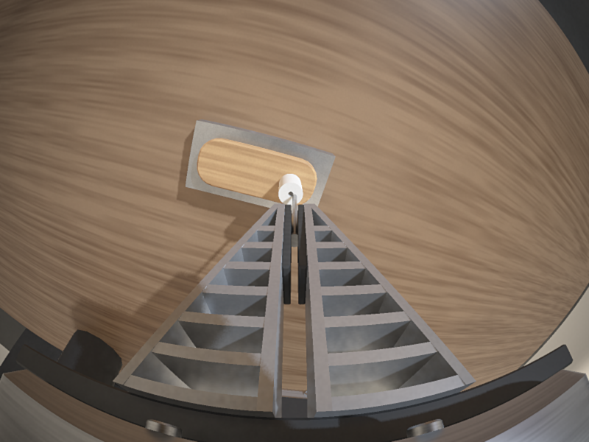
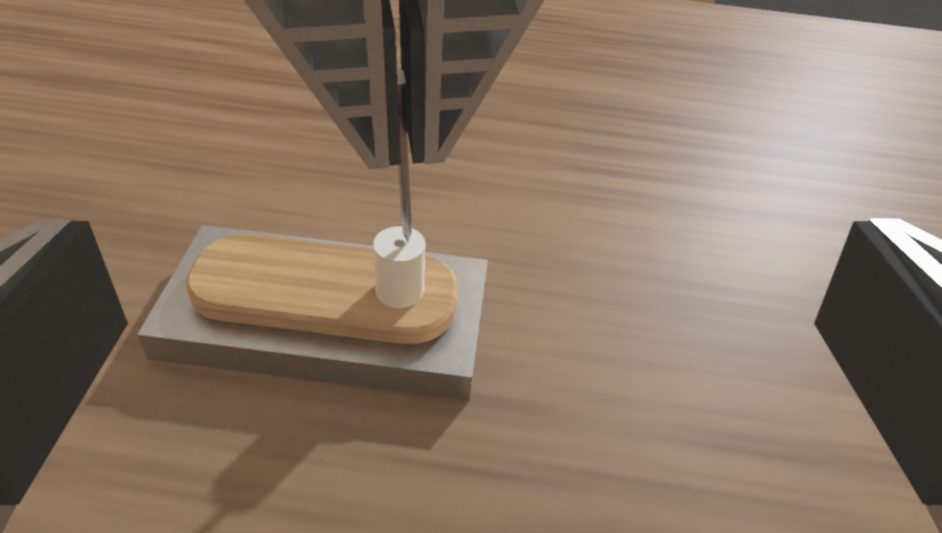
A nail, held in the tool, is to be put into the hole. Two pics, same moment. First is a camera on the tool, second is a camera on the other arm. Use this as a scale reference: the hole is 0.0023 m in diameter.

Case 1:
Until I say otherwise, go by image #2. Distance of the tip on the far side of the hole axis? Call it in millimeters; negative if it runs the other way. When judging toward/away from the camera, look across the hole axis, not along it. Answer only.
0
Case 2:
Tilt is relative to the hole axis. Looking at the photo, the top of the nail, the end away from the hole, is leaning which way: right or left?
left
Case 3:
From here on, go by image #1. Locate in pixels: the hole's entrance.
[290, 194]
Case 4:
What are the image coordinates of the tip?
[294, 194]
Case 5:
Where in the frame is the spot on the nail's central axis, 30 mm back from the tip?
[294, 227]
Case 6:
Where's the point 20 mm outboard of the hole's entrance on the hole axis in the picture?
[292, 213]
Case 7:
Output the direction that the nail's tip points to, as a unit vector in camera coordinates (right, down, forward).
[0.00, -0.46, 0.89]
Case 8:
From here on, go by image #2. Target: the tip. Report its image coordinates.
[407, 242]
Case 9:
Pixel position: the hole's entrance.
[399, 243]
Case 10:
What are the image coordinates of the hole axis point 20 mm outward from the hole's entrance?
[398, 163]
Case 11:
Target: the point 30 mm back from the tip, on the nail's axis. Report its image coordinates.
[400, 117]
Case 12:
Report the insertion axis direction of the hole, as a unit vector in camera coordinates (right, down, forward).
[-0.07, 0.71, 0.70]
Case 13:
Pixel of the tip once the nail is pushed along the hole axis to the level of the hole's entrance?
[407, 242]
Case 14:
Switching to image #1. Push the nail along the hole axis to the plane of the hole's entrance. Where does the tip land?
[294, 194]
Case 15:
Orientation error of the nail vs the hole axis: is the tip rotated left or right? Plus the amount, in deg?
Right, 3°
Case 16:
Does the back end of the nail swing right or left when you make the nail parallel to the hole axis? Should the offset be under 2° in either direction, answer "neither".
Right
